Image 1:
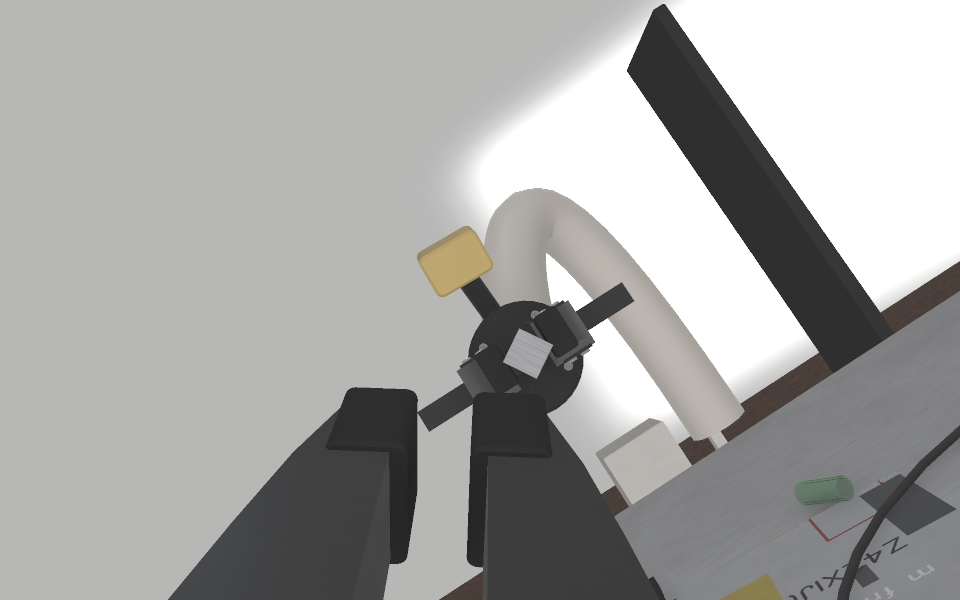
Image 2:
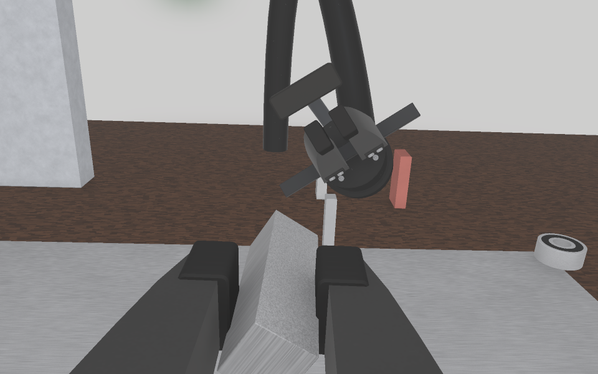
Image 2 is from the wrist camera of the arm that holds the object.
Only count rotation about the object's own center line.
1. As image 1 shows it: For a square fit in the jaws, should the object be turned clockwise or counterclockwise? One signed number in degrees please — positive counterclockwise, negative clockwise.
-32
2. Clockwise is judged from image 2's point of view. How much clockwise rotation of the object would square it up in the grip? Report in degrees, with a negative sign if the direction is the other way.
-32
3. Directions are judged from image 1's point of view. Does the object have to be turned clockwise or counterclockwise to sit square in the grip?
Clockwise
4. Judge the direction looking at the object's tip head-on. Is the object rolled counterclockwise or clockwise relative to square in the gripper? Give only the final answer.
Counterclockwise
